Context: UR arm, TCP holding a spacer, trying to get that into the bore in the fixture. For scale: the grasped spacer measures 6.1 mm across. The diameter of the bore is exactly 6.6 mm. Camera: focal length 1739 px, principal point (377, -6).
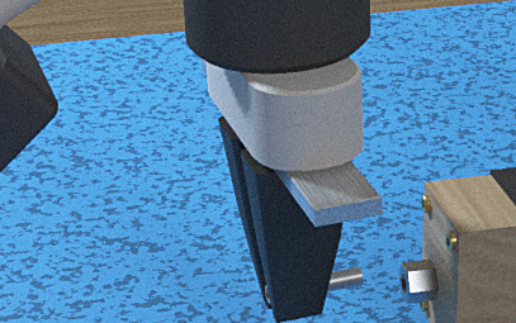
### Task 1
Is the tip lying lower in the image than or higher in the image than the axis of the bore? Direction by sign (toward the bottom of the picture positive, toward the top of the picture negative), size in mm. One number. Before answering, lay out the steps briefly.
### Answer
Tip at (360, 276), bore at (403, 283)
Gap along the axis ≈ 16.0 mm
Pushed straight in, it lands at (407, 270)
Its miss has a component of 12.3 px toward the top of the picture
Scale that way ≈ 3.04 px/mm
Offset = 12.3 / 3.04 = 4.0 mm
Answer: -4.0
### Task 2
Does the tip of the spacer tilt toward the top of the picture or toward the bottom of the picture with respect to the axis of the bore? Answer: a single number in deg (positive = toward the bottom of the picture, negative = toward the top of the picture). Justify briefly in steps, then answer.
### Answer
Tip at (360, 276)
30 mm back along its center line: (272, 293)
If it were straight, that would be at (271, 286)
The difference has a component of 6.7 px toward the bottom of the picture
At about 3.12 px/mm, that's 6.7 / 3.12 = 2.1 mm
Its tail end leans asin(2.1 / 30) = 4° that way, so its tip points toward the top of the picture
Answer: -4
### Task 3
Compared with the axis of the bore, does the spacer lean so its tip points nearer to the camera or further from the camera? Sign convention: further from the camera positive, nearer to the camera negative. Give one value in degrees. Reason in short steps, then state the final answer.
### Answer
If it were straight, the spacer would be seen about 77° from end-on
It's seen about 74° from end-on
Its tail end leans 77 - 74 = 3° nearer to the camera, so its tip points further from the camera
Answer: 3
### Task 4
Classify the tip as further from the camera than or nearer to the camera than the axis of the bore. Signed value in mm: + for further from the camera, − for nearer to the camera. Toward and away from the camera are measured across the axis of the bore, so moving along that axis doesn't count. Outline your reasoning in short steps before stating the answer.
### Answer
Tip at (360, 276), bore at (403, 283)
Gap along the axis ≈ 16.0 mm
Pushed straight in, it lands at (407, 270)
Its miss has a component of 5.1 px nearer to the camera
Scale that way ≈ 0.76 px/mm
Offset = 5.1 / 0.76 = 6.7 mm
Answer: -6.7
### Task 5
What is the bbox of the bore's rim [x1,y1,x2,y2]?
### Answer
[400, 273, 406, 292]
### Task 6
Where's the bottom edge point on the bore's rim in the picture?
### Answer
(404, 293)
